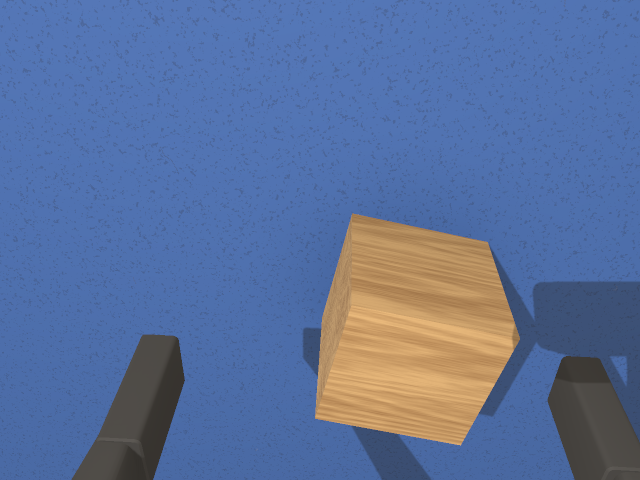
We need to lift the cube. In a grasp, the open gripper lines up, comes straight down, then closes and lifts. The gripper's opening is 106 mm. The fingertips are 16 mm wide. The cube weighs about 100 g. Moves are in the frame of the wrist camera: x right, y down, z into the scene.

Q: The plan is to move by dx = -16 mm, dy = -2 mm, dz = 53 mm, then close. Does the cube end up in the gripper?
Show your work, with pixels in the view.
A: Open fingertips: (172, 325) and (454, 340)
Their height above the table: 34 mm
Way in: a finger hits the cube at (494, 365).
Answer: No.

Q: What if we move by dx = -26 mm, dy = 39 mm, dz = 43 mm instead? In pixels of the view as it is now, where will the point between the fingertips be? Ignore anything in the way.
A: (284, 451)

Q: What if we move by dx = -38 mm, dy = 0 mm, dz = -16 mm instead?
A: (224, 383)

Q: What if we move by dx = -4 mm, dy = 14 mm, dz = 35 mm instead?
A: (348, 387)

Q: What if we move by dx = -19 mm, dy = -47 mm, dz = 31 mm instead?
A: (302, 210)

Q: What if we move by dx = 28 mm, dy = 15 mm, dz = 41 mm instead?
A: (435, 386)

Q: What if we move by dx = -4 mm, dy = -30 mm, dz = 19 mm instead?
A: (349, 260)
